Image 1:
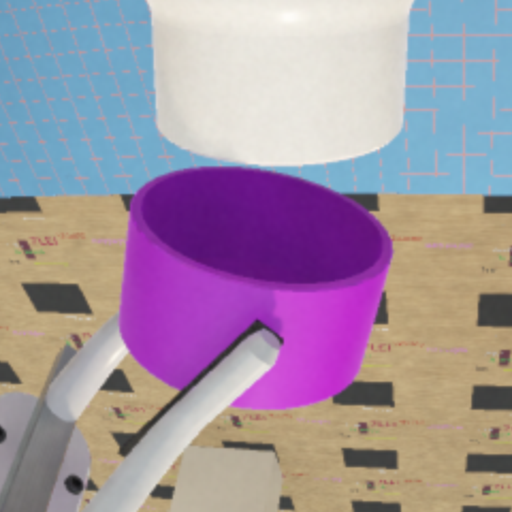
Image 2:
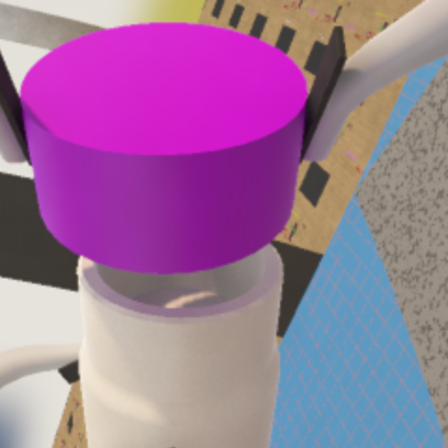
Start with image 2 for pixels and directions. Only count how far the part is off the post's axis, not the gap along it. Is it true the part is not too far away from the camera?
Yes
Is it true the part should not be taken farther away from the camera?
No
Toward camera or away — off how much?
3 mm toward the camera.
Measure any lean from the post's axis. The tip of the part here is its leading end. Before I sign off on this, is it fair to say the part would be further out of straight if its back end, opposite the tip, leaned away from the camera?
No
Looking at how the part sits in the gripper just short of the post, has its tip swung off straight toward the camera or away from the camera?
Its tip has swung 10° away from the camera.
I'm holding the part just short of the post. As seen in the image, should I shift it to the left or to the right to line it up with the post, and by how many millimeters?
To the right, 3 mm
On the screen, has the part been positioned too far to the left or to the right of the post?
It has been positioned too far to the left.
